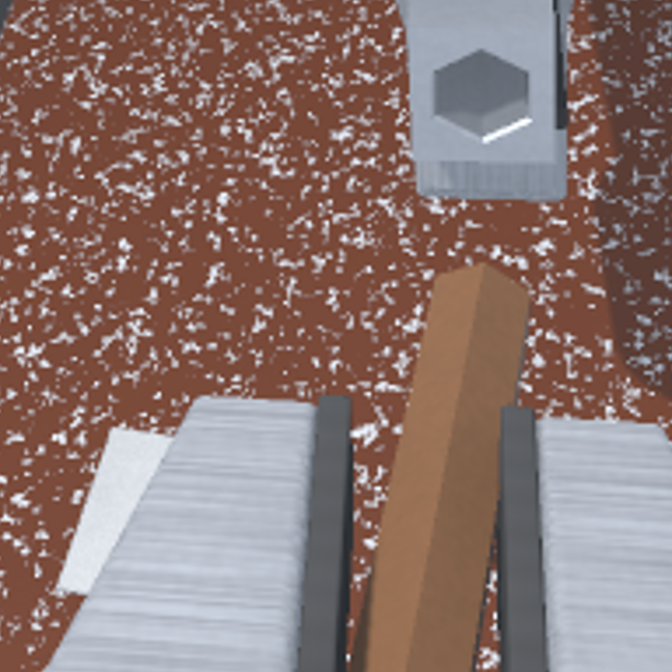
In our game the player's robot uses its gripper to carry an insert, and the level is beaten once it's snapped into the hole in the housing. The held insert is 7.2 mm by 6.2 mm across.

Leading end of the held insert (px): (482, 302)

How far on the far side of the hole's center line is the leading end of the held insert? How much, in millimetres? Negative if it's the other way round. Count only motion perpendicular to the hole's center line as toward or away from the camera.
4

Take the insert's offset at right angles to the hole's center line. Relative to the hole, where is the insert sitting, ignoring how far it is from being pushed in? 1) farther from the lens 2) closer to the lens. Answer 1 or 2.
1
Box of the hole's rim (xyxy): [435, 54, 528, 137]
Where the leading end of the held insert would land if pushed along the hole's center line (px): (478, 136)
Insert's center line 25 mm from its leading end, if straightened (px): (489, 637)

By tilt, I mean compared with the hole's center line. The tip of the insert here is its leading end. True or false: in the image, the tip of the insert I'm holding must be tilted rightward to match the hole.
False
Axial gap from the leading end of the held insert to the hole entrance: 17 mm
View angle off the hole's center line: 37°
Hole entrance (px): (482, 96)
